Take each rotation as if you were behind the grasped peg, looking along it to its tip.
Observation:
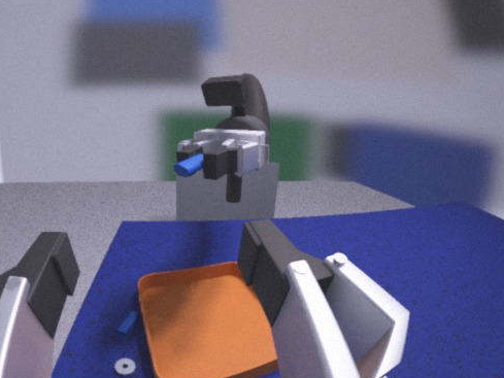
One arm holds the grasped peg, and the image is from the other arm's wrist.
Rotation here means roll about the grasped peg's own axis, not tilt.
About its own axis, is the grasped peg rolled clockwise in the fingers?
no
